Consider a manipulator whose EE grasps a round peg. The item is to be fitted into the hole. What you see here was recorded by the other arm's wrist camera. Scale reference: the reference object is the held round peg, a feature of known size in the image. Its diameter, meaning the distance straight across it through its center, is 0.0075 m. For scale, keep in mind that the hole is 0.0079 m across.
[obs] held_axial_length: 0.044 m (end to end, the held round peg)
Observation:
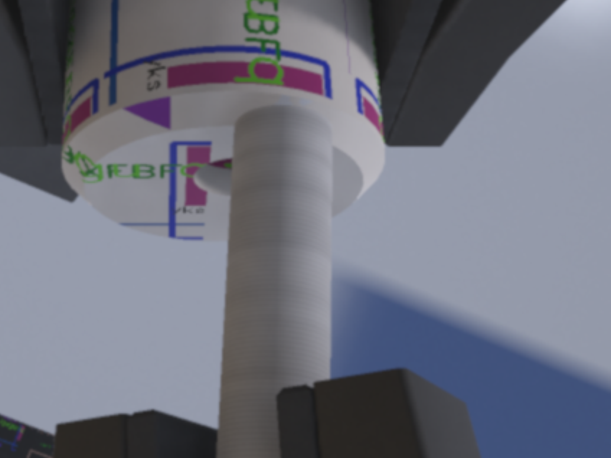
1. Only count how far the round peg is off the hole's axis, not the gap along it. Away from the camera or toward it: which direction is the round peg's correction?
Away from the camera.
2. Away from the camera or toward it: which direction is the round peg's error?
Toward the camera.
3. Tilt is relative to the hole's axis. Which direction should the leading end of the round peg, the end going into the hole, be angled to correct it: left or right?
left
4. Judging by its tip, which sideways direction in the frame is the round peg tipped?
Right
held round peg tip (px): (282, 129)
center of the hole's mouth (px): (239, 177)
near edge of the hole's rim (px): (238, 157)
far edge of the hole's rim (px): (241, 196)
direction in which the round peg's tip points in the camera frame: [0.07, -0.91, 0.41]
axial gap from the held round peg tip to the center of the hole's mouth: 0.4 mm
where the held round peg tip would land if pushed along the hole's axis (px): (282, 124)
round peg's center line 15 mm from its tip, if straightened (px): (292, 317)
